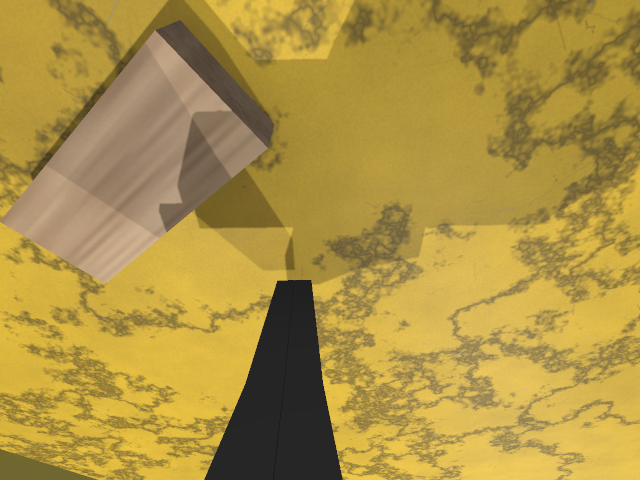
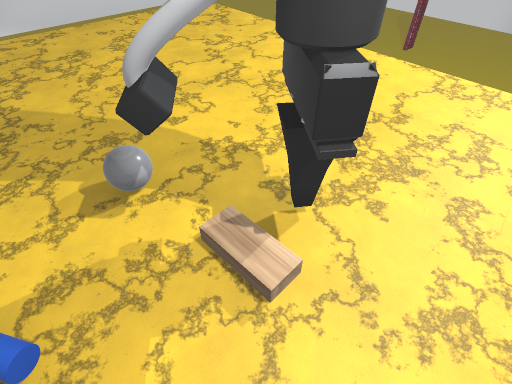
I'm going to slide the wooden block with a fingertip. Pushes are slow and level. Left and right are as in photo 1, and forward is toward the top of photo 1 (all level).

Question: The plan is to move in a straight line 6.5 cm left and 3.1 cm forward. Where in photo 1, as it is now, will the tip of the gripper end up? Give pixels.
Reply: (92, 227)

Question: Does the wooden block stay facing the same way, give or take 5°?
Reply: No.

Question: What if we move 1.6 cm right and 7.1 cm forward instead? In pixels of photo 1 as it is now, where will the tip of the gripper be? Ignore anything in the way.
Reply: (345, 98)

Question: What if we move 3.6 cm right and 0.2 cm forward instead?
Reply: (392, 287)
